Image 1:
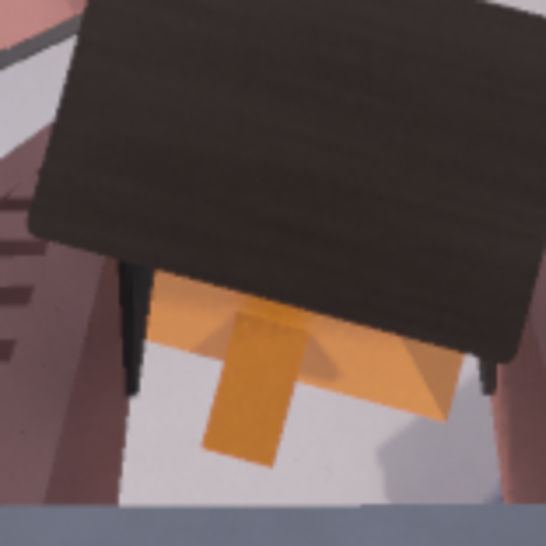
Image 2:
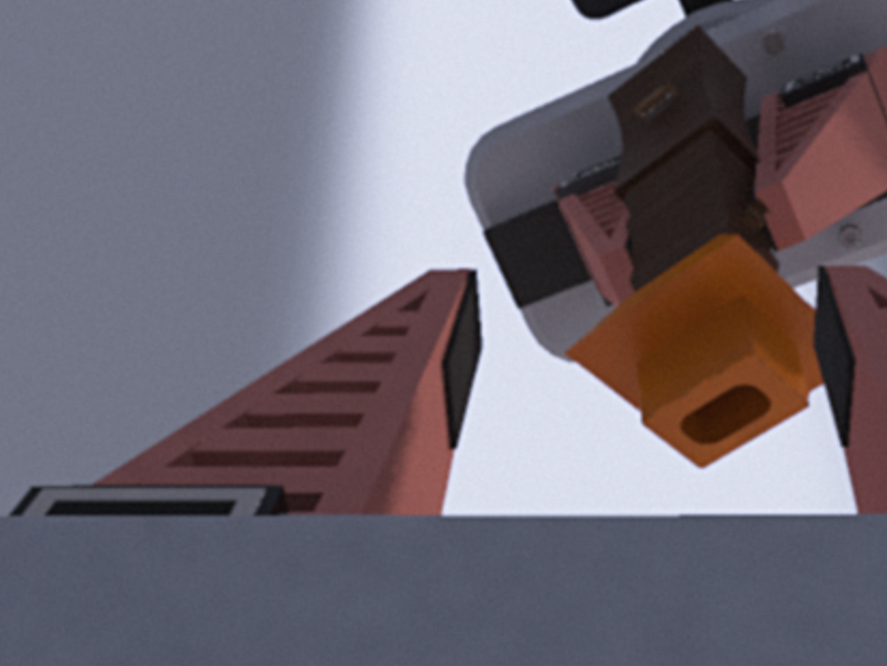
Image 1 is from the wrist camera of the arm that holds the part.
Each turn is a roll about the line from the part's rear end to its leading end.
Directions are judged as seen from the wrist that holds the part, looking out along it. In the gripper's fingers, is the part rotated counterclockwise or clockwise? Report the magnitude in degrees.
clockwise, 15 deg
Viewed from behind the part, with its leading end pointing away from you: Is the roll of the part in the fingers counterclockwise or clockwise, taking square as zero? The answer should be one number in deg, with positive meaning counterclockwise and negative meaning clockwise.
-15
